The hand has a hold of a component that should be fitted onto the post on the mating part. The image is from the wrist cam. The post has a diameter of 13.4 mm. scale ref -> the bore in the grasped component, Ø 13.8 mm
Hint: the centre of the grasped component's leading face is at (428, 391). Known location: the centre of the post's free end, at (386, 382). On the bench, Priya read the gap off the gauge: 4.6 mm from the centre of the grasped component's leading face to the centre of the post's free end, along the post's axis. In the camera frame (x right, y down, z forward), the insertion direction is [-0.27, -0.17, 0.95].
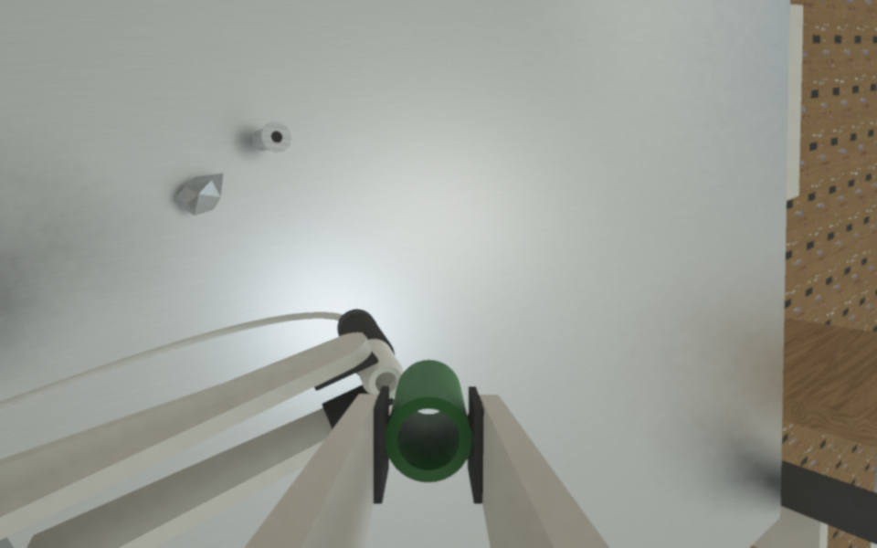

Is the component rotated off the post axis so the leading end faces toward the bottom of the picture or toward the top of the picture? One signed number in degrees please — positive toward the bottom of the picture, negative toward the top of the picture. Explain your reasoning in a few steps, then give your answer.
Leading end at (428, 391)
30 mm back along its center line: (428, 420)
If it were straight, that would be at (459, 433)
The difference has a component of 14.5 px toward the top of the picture
At about 3.77 px/mm, that's 14.5 / 3.77 = 3.8 mm
Its back end leans asin(3.8 / 30) = 7° that way, so its leading end points toward the bottom of the picture
Answer: 7
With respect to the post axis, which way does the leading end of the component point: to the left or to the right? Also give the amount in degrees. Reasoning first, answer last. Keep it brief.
Leading end at (428, 391)
30 mm back along its center line: (428, 420)
If it were straight, that would be at (459, 433)
The difference has a component of 29.2 px to the left
At about 3.88 px/mm, that's 29.2 / 3.88 = 7.5 mm
Its back end leans asin(7.5 / 30) = 14° that way, so its leading end points to the right
Answer: right, 14°
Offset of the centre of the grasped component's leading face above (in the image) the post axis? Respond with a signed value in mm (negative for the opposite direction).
-2.3
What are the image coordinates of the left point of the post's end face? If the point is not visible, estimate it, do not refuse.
(369, 384)
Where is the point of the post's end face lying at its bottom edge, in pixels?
(386, 399)
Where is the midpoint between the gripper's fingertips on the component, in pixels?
(428, 427)
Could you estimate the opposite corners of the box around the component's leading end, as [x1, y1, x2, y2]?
[396, 359, 460, 422]
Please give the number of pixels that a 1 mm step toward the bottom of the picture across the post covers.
3.2
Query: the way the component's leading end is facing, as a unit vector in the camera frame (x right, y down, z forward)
[-0.02, -0.05, 1.00]
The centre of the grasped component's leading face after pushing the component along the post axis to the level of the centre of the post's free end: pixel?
(425, 385)
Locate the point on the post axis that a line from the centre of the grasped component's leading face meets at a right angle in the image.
(389, 388)
